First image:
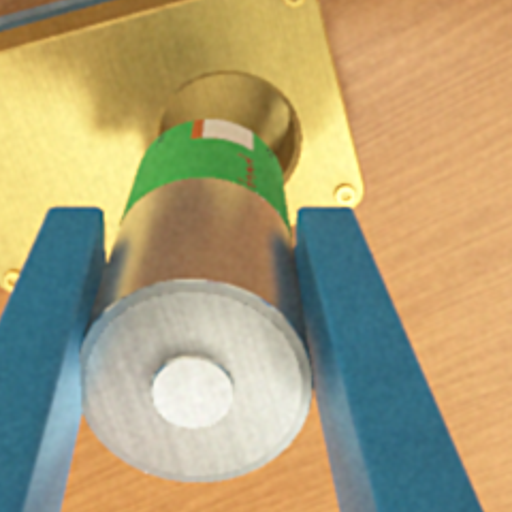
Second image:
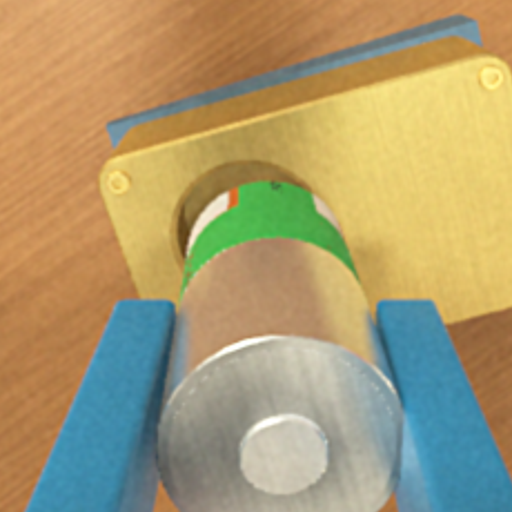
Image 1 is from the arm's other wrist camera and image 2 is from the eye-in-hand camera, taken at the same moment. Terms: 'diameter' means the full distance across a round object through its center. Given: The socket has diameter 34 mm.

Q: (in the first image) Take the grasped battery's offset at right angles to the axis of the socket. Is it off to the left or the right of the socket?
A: left
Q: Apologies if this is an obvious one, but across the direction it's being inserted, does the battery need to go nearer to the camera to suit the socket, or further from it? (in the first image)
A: nearer
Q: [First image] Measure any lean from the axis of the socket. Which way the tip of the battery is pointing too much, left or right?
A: It points too much to the right.
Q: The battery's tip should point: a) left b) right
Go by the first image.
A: a
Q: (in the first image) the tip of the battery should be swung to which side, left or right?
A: left
